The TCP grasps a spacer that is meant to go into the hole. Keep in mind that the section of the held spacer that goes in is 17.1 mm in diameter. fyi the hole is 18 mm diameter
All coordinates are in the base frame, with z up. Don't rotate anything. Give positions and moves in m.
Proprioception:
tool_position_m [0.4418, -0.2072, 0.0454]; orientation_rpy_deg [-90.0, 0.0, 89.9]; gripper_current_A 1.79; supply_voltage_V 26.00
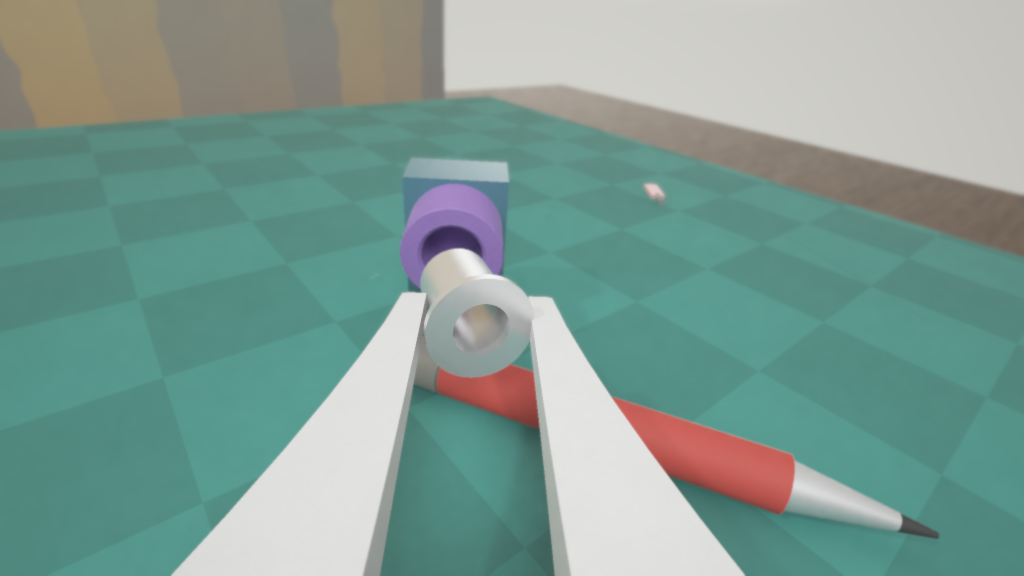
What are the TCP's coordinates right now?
[0.4418, -0.2072, 0.0454]
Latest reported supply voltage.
26.00 V
